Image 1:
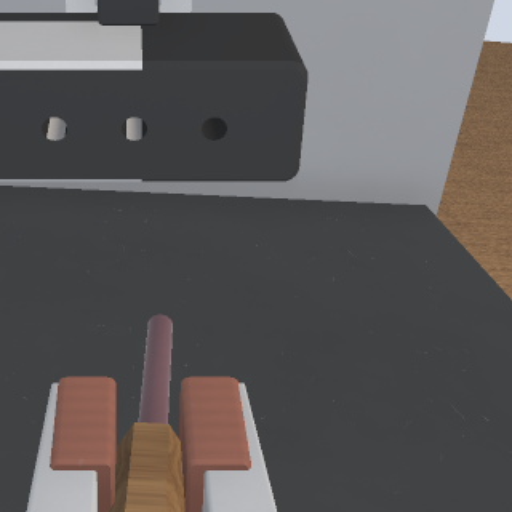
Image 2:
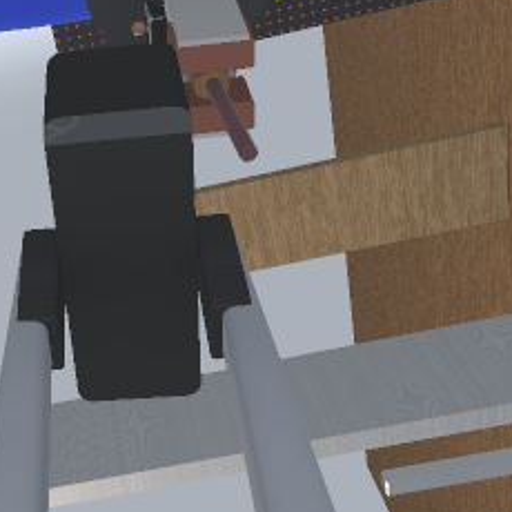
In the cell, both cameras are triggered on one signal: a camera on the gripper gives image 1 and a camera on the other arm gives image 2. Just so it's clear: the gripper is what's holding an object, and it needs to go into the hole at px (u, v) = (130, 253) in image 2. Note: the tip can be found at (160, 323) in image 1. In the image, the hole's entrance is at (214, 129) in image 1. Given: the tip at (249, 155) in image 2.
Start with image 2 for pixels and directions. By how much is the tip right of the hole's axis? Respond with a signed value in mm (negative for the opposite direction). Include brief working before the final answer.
Tip at (249, 155), hole at (130, 253)
Gap along the axis ≈ 21.1 mm
Pushed straight in, it lands at (264, 203)
Its miss has a component of 141.5 px right
Scale that way ≈ 4.53 px/mm
Offset = 141.5 / 4.53 = 31.2 mm
So: 31.2
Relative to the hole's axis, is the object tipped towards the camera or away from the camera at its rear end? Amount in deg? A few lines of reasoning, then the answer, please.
Tip at (249, 155)
30 mm back along its center line: (217, 93)
If it were straight, that would be at (231, 98)
The difference has a component of 9.0 px towards the camera
At about 3.37 px/mm, that's 9.0 / 3.37 = 2.7 mm
Its rear end leans asin(2.7 / 30) = 5° that way, so its tip points away from the camera
So: towards, 5°
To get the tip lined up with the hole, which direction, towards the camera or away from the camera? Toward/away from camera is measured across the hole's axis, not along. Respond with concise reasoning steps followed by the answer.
Image 2: tip at (249, 155), hole at (130, 253)
Image 1: tip at (160, 323), hole at (214, 129)
Let g be the gap along the axis, d the offset away from image 2's camera, and s the offset to the right in image 2
s ≈ 31.2 mm
In image 2 it looks 20.9 mm out along the axis: 0.59 g - 0.8 d + 0.1 s = 20.9
In image 1 it looks -16.7 mm across the axis (right is positive): 0.94 d - 0.34 s = -16.7
Solving: g = 21.3 mm, d = -6.5 mm
So: away
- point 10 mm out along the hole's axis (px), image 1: (219, 153)
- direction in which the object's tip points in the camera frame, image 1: [0.07, -0.33, 0.94]
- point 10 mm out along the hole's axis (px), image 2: (128, 228)
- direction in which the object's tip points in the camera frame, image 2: [0.08, 0.61, -0.79]
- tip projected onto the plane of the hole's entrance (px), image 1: (157, 258)
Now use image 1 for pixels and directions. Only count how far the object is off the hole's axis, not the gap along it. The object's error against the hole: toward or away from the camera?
Away
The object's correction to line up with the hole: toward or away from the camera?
Toward
